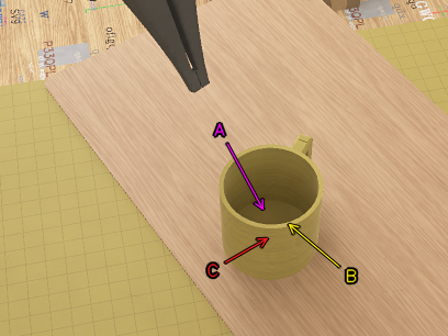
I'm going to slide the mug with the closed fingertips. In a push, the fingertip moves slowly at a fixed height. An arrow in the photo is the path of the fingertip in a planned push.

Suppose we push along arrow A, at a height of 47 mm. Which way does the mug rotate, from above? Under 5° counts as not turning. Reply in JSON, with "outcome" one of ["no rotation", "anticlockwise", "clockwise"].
{"outcome": "anticlockwise"}
